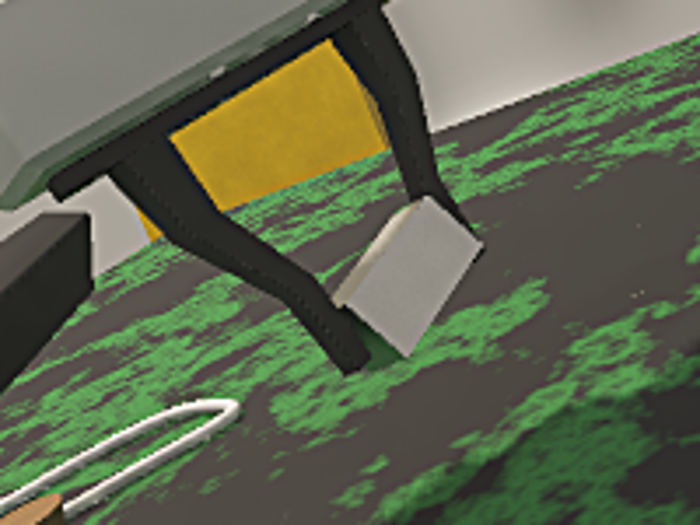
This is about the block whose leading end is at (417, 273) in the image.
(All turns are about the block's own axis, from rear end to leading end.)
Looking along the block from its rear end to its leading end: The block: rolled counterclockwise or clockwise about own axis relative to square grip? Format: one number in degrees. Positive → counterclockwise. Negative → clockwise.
-12
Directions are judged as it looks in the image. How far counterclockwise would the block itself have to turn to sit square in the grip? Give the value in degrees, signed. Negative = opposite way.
-12
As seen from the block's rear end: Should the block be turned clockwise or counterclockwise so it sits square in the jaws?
Counterclockwise
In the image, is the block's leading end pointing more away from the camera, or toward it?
Toward
